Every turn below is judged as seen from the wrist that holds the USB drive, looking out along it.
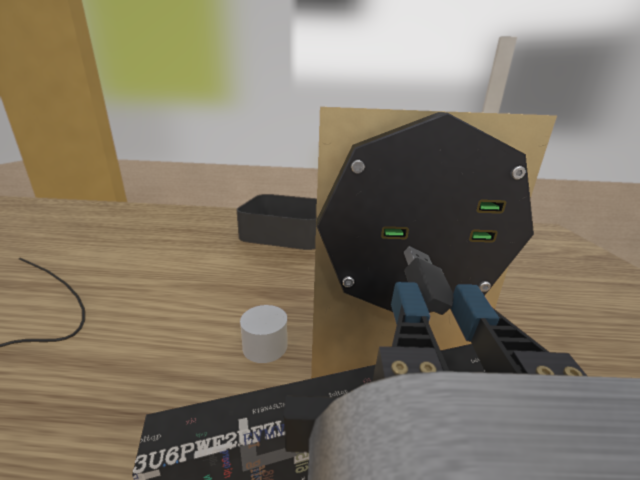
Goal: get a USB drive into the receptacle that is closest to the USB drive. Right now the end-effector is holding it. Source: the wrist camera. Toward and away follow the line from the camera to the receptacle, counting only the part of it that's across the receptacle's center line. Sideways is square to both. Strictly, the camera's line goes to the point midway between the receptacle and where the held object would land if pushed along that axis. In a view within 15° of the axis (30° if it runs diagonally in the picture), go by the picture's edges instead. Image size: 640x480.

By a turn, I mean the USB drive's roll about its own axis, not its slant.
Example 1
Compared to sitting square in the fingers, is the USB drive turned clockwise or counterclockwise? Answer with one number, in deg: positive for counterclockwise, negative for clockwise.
-26.5
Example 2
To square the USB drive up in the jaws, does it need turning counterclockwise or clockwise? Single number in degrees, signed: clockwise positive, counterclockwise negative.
-26.5
